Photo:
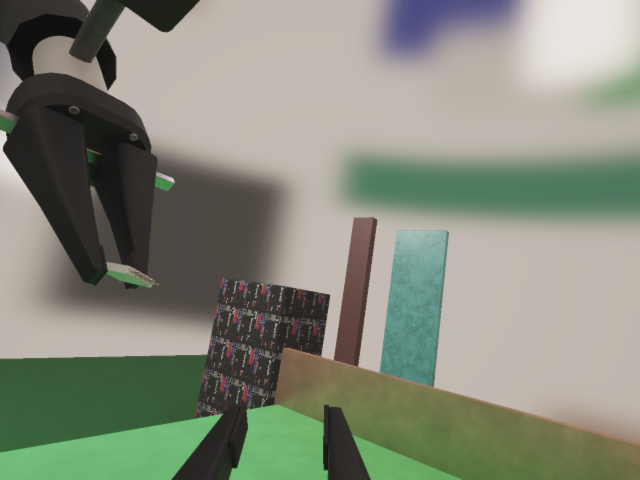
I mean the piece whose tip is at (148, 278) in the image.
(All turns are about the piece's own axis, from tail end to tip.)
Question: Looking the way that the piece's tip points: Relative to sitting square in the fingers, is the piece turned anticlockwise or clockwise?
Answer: anticlockwise
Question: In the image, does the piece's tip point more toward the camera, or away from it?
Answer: toward
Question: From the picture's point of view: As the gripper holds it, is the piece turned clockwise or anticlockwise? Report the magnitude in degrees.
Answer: 19.6 degrees clockwise
